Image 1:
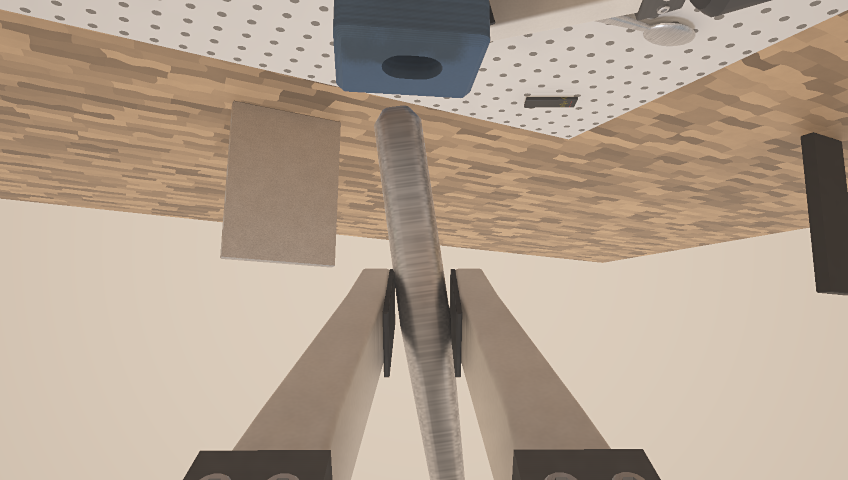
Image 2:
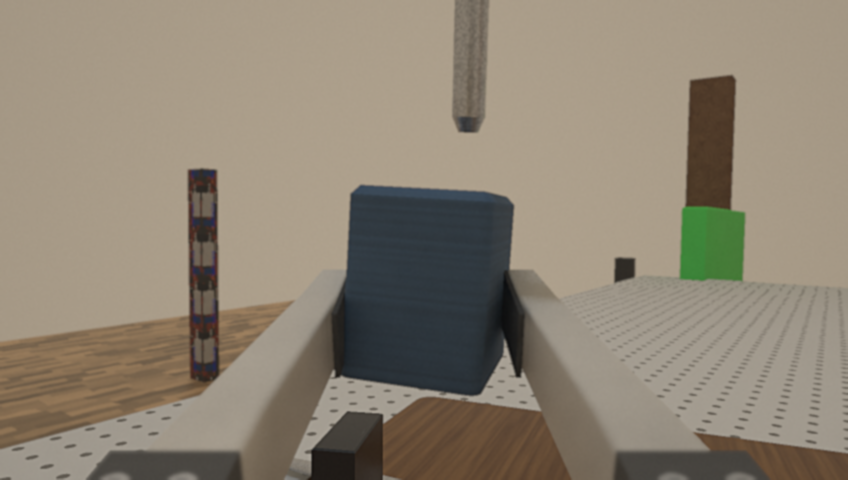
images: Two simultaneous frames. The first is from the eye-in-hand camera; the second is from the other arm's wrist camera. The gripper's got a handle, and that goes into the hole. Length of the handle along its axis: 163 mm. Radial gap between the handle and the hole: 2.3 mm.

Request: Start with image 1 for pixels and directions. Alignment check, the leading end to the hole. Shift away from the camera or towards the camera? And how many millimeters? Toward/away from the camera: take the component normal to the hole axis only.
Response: 4 mm away
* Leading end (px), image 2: (468, 132)
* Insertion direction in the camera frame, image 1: [0.00, -0.97, 0.22]
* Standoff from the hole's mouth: 16 mm
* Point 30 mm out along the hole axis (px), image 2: (453, 74)
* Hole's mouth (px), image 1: (412, 67)
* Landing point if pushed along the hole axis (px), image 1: (396, 59)
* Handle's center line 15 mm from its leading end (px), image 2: (470, 73)
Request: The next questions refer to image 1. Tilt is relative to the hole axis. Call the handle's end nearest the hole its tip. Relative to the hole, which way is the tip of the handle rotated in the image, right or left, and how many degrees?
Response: Left, 8 degrees
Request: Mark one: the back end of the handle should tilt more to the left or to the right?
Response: left
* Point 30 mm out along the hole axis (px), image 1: (411, 162)
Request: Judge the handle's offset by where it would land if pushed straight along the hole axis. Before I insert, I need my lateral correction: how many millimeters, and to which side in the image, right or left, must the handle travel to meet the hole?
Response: 5 mm, right
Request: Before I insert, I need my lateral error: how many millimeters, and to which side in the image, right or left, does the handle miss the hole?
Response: 5 mm, left
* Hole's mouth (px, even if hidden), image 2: (446, 191)
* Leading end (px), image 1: (395, 110)
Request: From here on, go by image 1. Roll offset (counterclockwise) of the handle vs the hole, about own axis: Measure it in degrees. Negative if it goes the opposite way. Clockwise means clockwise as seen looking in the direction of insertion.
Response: 7
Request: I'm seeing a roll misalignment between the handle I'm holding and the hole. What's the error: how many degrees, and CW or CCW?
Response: 7° CCW
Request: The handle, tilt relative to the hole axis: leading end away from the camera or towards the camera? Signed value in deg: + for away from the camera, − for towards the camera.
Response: -1
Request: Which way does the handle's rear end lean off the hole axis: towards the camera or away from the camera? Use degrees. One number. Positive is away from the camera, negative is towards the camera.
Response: 1
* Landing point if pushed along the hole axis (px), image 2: (464, 192)
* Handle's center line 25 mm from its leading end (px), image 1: (407, 193)
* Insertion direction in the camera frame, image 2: [-0.06, 1.00, 0.08]
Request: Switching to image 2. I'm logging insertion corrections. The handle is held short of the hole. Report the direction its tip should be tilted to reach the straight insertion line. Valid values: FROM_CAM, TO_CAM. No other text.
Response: TO_CAM
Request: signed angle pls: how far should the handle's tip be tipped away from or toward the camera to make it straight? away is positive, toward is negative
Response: -8°
